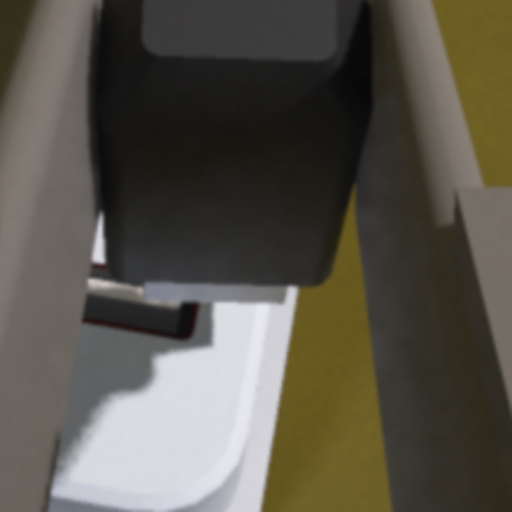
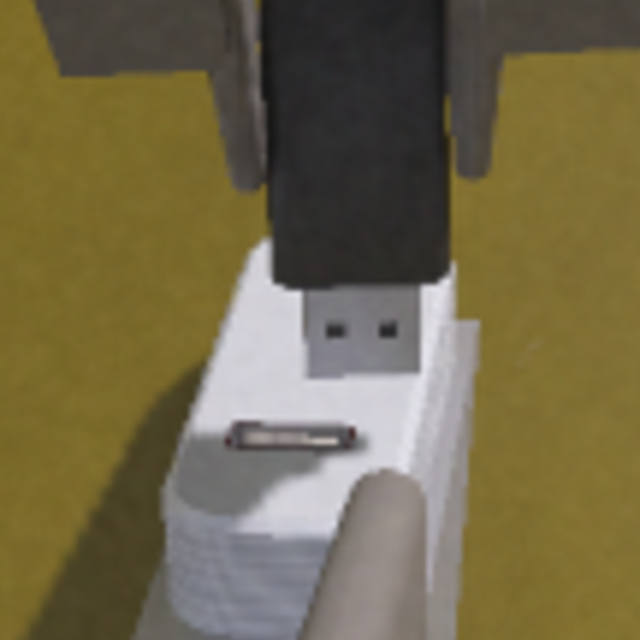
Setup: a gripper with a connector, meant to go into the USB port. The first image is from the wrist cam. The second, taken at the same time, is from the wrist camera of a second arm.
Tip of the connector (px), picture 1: [214, 277]
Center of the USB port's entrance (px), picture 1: [124, 298]
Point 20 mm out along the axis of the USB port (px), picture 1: [123, 204]
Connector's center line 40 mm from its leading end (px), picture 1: [234, 70]
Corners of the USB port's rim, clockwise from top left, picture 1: [63, 261], [197, 285], [187, 336], [50, 311]
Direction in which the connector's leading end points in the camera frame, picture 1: [-0.06, 0.51, 0.86]
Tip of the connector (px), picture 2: [363, 367]
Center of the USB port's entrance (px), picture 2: [290, 437]
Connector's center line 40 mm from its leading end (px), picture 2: [352, 9]
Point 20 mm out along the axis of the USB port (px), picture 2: [282, 266]
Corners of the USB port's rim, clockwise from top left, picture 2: [236, 423], [351, 428], [346, 450], [228, 446]
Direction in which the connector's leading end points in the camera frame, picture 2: [-0.04, 0.84, 0.54]
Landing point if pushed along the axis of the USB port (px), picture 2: [365, 440]
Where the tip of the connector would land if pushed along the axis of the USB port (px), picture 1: [211, 316]
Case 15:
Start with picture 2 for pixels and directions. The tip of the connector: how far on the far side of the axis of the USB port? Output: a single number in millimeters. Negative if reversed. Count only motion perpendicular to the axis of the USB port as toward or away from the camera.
-1.3
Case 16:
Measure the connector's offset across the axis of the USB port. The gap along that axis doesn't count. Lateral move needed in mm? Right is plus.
-7.8 mm
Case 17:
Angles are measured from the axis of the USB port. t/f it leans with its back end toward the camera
true
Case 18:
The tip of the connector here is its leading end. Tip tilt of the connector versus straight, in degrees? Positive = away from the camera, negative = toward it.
+3°
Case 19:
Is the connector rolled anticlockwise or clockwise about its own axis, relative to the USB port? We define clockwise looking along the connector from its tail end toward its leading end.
Anticlockwise
